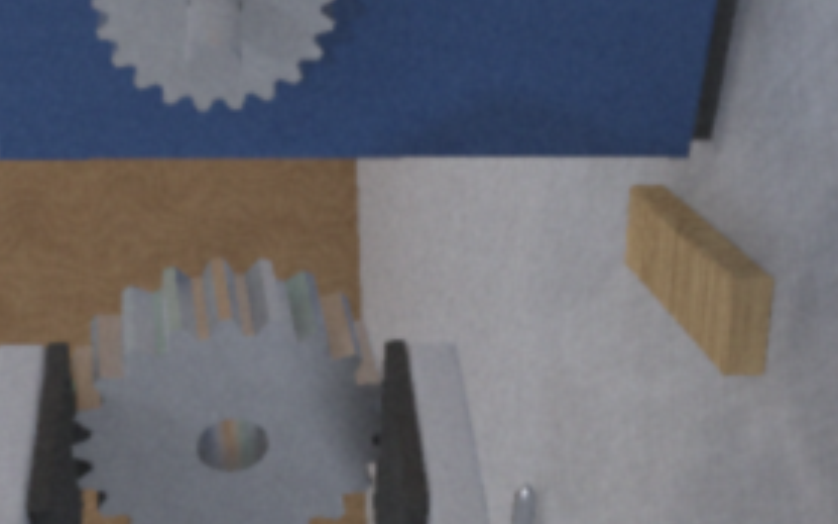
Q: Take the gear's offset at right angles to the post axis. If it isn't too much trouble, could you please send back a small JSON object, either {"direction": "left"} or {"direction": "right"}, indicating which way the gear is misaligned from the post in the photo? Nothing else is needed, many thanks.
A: {"direction": "right"}
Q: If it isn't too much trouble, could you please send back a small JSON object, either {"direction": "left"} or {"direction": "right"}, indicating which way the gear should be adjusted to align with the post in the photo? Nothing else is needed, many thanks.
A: {"direction": "left"}
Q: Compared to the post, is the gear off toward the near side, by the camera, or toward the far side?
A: Toward the far side, 14.0 mm.
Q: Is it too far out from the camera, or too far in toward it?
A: Too far out from the camera, 14.0 mm.
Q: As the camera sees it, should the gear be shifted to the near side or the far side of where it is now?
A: the near side
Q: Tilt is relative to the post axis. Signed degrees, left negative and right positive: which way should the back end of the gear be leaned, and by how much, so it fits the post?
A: -5°
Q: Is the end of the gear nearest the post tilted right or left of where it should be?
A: left
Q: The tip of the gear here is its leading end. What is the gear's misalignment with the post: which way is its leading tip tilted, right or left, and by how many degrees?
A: Left, 5 degrees
